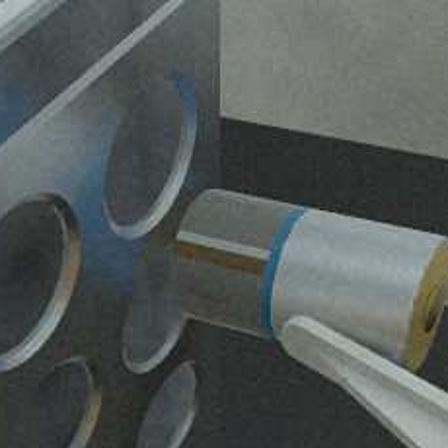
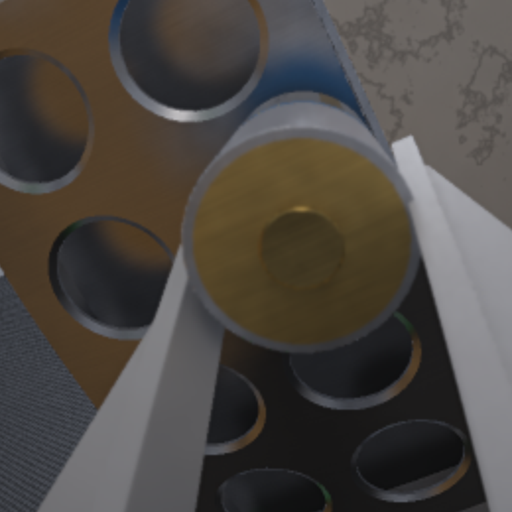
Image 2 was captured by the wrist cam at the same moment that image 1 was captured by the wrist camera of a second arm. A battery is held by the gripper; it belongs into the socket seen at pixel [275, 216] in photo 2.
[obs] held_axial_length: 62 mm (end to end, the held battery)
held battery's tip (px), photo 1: [201, 253]
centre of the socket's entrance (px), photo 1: [162, 307]
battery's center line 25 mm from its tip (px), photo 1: [289, 274]
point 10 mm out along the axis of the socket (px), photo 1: [195, 321]
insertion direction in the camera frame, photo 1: [-0.85, -0.42, 0.32]
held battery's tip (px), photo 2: [303, 163]
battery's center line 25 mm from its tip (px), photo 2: [303, 187]
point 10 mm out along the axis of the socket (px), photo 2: [273, 234]
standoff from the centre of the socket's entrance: 0.44 cm
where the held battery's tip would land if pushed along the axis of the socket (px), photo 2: [303, 157]
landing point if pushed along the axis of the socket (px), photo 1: [187, 247]

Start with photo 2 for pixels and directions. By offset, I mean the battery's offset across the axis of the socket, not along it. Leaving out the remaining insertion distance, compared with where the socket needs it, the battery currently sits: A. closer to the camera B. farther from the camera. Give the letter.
A

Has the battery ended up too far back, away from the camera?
No

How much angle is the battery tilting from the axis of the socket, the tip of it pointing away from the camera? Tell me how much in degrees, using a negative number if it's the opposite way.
8

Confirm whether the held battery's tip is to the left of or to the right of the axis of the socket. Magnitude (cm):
0.56 cm right

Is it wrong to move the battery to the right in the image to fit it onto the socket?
Yes
